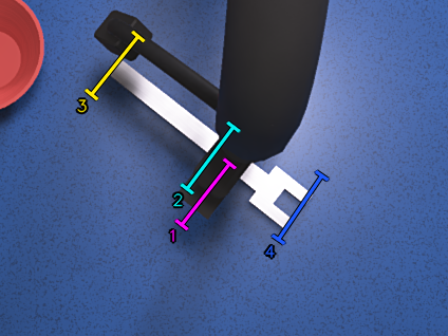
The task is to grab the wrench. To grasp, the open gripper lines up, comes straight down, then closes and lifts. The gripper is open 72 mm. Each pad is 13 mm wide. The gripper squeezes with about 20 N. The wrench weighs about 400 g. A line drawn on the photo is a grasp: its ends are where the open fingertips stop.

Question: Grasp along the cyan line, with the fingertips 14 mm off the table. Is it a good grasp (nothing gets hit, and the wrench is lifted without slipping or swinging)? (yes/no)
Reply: no
